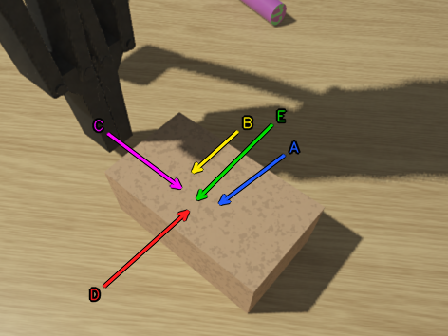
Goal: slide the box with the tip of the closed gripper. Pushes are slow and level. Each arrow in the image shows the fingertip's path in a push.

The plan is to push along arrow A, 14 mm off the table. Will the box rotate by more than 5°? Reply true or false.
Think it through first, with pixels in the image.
The push goes from [283, 155] to [220, 203].
In the image, it goes mostly left.
The center of mass is at [211, 208].
The push's line passes through the center of mass.
Pushing left, through the center of mass, slides it with almost no turn.
Answer: false
